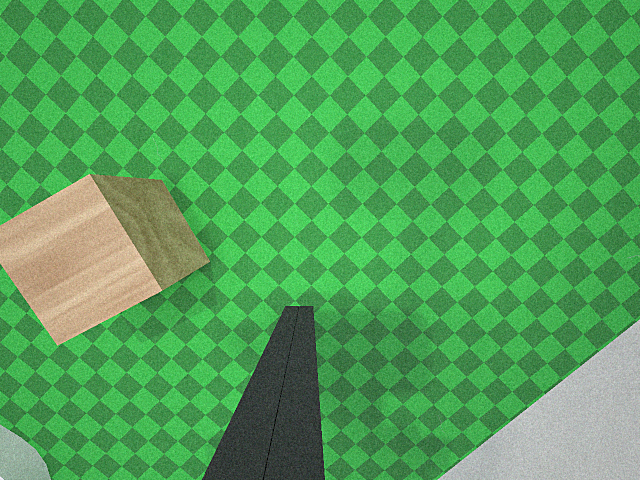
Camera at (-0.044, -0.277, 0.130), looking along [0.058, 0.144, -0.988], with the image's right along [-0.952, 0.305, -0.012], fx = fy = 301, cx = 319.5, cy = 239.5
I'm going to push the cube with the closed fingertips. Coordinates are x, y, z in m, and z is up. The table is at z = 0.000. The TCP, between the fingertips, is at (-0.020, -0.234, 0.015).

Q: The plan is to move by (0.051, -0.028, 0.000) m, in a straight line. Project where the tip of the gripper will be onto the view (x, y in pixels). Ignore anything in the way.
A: (156, 286)

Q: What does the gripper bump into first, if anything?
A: The cube

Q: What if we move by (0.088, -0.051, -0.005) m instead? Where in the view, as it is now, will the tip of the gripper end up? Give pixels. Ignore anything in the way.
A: (59, 257)
